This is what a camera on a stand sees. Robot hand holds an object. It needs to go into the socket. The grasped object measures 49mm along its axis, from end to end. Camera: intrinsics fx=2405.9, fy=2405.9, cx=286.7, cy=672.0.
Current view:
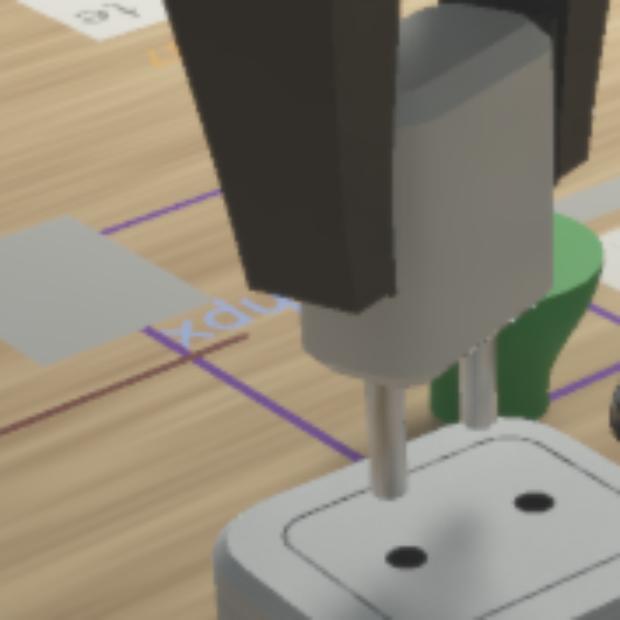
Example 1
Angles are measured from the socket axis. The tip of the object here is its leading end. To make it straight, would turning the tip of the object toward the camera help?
No
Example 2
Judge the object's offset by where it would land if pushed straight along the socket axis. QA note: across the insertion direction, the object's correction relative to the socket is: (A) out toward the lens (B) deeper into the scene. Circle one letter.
A
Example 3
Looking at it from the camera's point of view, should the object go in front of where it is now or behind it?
front
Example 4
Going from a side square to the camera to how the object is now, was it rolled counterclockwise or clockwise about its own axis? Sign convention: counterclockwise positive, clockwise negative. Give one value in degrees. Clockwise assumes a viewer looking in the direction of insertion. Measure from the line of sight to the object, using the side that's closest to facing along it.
-34
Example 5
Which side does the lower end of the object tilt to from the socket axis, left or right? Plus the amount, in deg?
1° right
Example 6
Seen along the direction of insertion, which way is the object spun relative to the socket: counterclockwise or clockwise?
It's spun counterclockwise.
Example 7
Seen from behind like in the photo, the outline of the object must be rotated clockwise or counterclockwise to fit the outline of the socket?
clockwise
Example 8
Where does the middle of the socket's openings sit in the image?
(471, 529)
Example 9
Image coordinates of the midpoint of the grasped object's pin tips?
(435, 457)
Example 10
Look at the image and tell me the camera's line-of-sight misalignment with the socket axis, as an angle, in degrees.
58
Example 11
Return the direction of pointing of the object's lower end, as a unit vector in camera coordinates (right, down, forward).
[0.07, 0.83, 0.55]
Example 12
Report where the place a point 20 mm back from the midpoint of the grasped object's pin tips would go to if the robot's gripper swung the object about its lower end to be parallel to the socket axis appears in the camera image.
(433, 303)
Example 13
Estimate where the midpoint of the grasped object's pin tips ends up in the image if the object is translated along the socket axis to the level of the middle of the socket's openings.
(435, 511)
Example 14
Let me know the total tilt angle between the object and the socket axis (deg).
2
